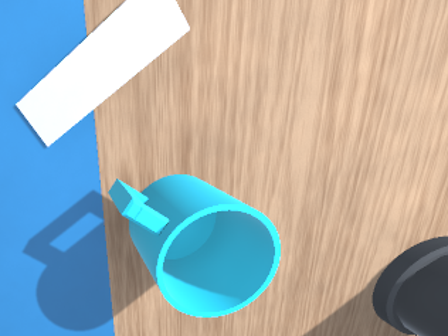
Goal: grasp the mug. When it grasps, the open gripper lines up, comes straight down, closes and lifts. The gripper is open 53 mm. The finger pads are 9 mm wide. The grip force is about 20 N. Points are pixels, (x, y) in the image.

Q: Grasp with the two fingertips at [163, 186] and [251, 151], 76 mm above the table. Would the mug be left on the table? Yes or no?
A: Yes
